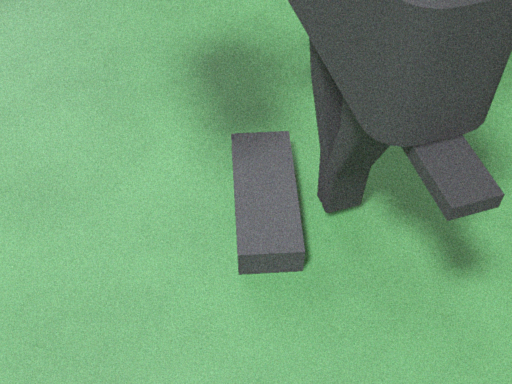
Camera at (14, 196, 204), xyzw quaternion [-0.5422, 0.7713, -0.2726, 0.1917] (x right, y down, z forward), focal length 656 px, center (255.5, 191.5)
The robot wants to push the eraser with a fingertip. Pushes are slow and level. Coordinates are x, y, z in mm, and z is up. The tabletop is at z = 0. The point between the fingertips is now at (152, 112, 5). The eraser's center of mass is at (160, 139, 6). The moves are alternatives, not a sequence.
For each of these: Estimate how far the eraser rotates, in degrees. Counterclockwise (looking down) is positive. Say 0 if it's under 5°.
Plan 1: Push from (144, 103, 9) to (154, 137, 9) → -17
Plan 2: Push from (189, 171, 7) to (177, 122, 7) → -45
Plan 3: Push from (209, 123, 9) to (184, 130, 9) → 0
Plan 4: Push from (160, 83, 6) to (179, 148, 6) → 51
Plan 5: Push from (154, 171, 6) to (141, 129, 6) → 53
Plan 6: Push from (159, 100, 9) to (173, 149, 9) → 50
